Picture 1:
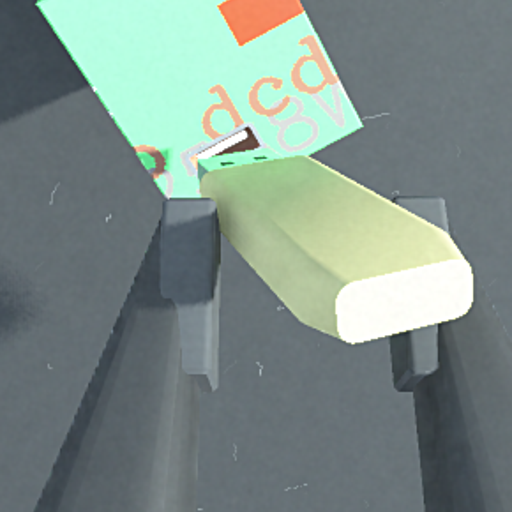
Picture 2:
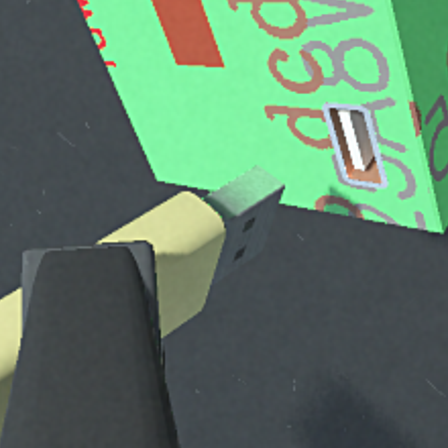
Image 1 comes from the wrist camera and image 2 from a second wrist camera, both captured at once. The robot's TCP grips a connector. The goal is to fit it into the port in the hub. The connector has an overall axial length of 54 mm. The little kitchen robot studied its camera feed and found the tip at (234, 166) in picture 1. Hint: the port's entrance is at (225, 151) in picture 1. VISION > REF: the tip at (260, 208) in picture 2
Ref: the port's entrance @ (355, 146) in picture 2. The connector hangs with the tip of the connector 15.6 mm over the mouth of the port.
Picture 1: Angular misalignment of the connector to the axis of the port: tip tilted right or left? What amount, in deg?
left, 13°
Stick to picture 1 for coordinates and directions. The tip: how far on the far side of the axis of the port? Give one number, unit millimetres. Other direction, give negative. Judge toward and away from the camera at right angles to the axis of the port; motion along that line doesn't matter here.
-5.0
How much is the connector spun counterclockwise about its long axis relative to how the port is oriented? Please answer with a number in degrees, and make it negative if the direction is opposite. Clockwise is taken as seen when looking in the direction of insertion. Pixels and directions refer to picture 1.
-25
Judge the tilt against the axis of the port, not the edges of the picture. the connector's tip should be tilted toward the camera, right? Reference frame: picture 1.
yes
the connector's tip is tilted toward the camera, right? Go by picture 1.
no
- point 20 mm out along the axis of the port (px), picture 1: (239, 209)
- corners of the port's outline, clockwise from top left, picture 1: (188, 157), (249, 125), (260, 146), (201, 177)
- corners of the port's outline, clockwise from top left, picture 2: (327, 107), (363, 110), (382, 184), (348, 178)
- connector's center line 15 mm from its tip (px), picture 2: (175, 263)
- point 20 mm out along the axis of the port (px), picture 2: (280, 252)
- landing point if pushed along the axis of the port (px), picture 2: (319, 130)
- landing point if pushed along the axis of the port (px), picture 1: (223, 126)
